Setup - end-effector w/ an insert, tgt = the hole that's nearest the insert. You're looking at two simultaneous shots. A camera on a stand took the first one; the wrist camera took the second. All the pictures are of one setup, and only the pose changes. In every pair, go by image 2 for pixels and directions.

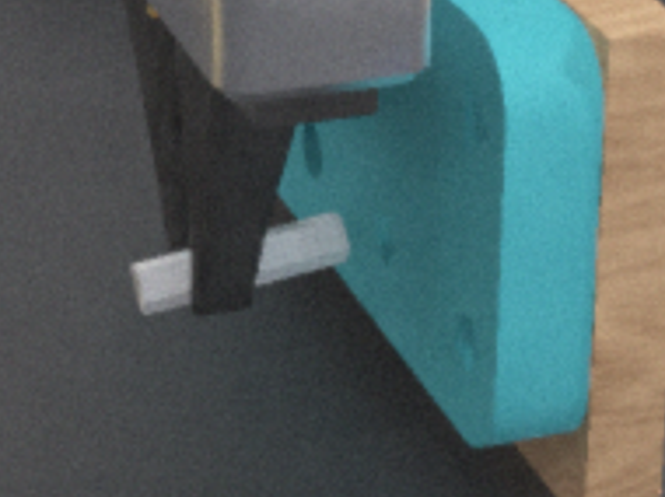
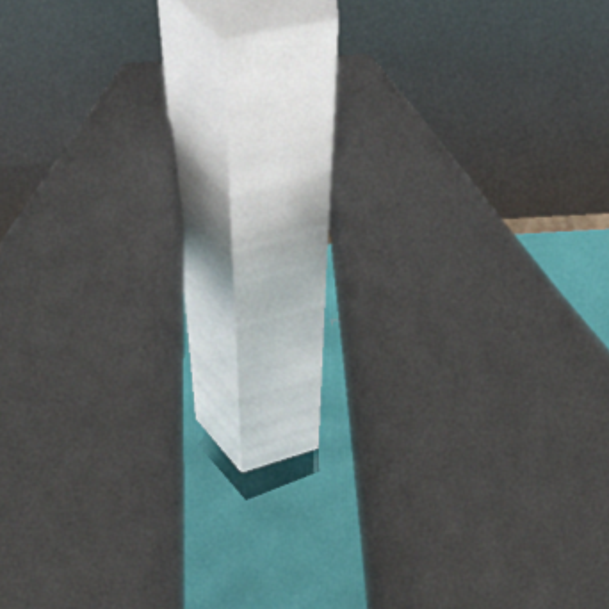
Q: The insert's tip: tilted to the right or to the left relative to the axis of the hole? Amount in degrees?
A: 1.3° left
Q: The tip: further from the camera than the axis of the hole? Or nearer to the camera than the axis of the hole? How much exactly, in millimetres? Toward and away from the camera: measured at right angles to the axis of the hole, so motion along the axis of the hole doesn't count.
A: 1.8 mm nearer
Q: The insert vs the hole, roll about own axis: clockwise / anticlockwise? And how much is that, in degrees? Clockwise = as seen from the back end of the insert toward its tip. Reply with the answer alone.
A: 2.2° clockwise
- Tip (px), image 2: (263, 416)
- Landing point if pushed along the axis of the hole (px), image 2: (265, 463)
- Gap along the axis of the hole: 7.3 mm

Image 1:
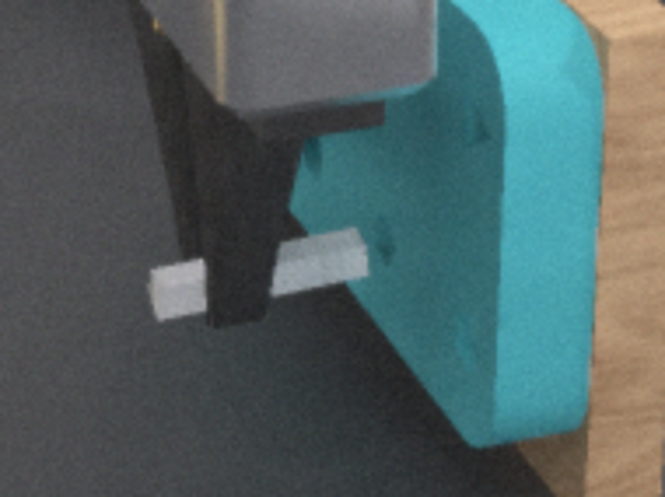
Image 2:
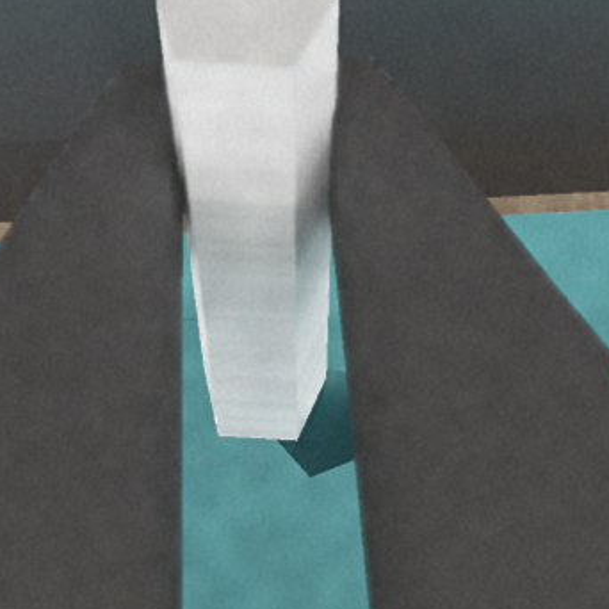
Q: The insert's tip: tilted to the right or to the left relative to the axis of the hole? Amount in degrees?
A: 0.2° right
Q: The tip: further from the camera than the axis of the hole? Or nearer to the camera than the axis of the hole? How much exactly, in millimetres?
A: 0.6 mm nearer
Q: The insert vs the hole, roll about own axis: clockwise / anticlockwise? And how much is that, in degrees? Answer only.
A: 26.6° clockwise
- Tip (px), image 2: (263, 390)
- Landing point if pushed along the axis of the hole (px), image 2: (265, 425)
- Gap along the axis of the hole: 5.6 mm

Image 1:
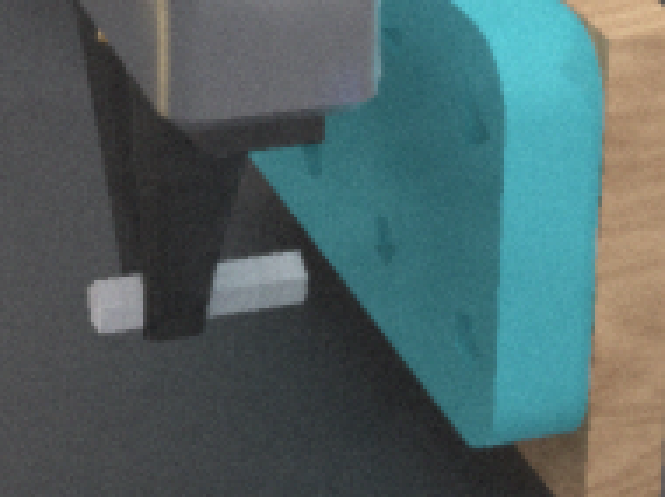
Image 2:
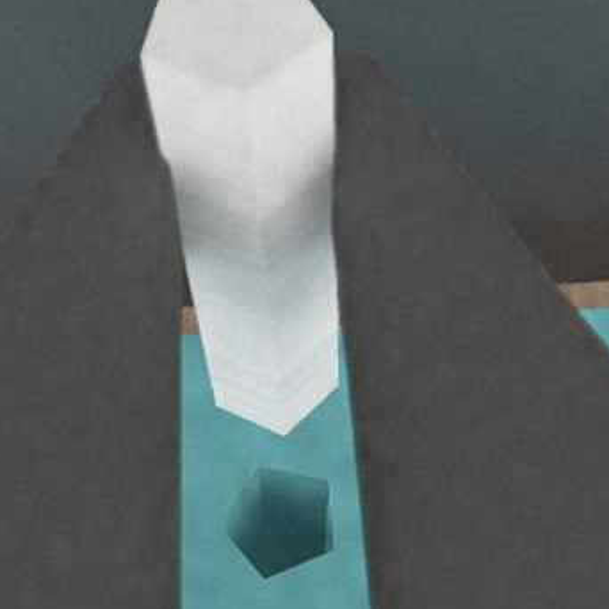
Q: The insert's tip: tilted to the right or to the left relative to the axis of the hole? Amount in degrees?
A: 2.1° right
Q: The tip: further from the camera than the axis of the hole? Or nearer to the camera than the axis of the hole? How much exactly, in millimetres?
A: 4.2 mm further
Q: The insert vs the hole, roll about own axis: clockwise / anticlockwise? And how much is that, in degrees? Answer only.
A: 23.1° anticlockwise
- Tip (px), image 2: (275, 377)
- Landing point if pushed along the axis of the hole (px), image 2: (278, 466)
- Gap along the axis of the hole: 14.3 mm

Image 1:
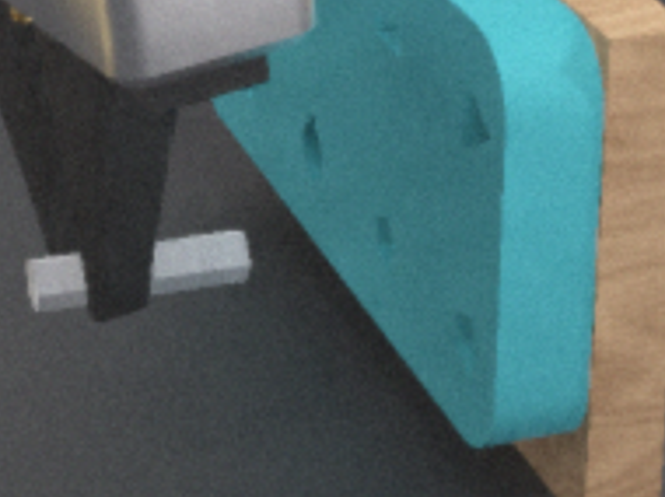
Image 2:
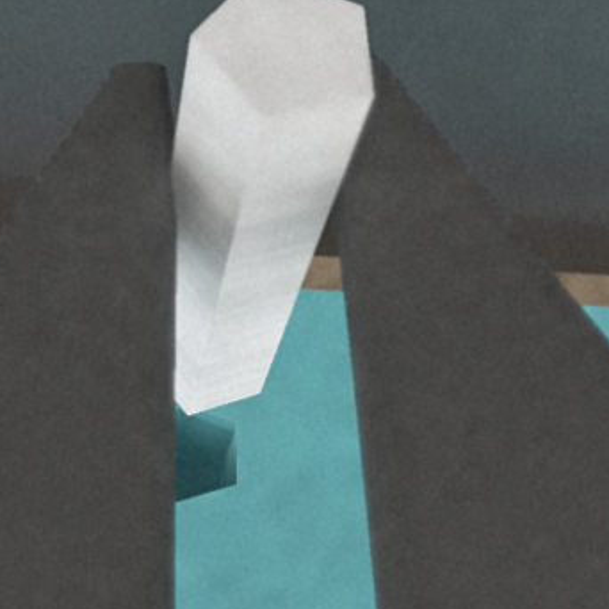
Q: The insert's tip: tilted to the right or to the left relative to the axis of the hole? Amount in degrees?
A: 0.2° left
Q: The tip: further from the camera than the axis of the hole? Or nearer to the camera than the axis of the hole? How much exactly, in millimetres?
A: 2.0 mm nearer
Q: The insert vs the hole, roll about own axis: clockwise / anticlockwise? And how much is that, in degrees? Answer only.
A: 2.3° anticlockwise
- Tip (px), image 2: (207, 358)
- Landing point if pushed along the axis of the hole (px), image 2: (178, 472)
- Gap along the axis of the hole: 23.9 mm

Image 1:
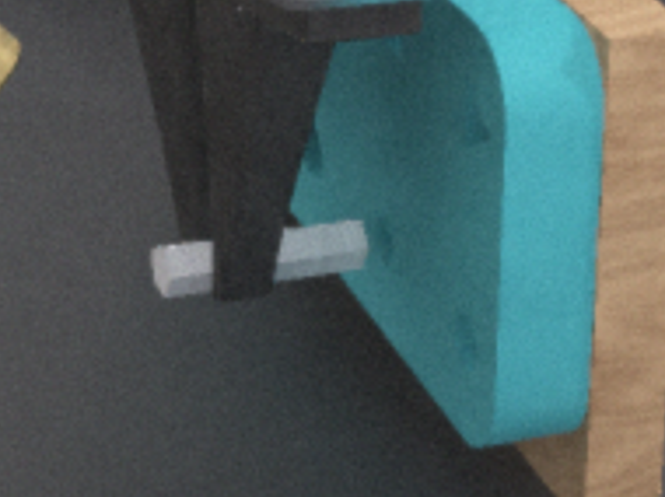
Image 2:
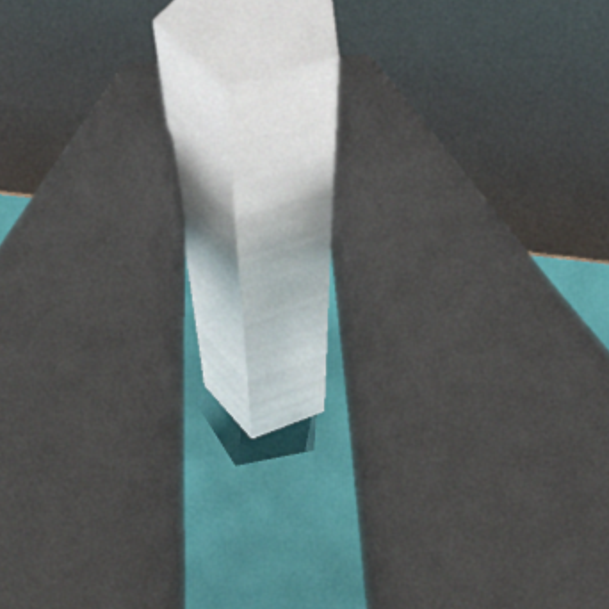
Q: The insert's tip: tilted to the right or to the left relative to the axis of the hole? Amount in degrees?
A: 4.9° right
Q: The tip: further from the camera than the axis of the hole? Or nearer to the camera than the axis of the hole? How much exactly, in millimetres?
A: 0.2 mm nearer
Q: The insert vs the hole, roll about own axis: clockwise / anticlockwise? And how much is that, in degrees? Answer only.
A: 8.2° anticlockwise
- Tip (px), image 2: (269, 380)
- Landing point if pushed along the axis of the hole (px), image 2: (264, 413)
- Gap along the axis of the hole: 4.4 mm

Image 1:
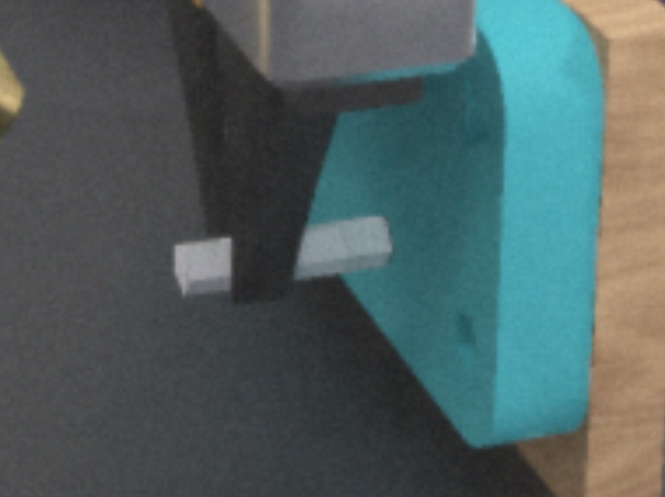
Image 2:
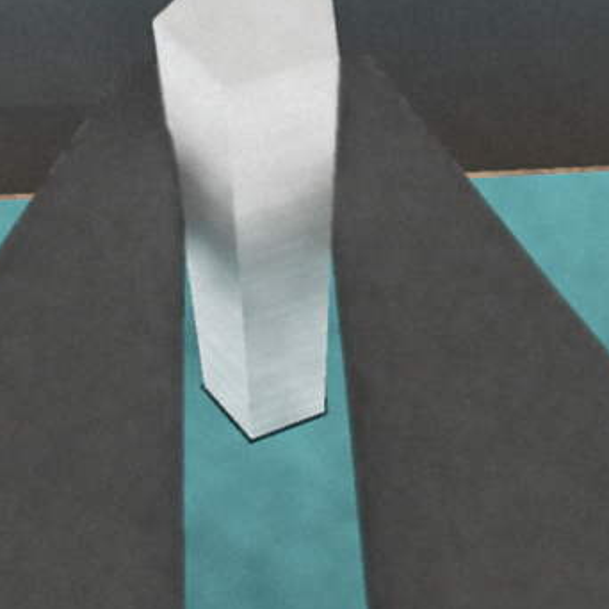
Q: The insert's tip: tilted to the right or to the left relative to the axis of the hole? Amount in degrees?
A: 0.0°
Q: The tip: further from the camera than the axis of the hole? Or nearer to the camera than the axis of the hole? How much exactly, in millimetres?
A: 0.0 mm
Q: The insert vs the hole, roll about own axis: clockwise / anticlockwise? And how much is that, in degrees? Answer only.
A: 0.0°
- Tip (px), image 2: (269, 380)
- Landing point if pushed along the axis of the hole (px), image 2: (269, 381)
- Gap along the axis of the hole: 0.1 mm
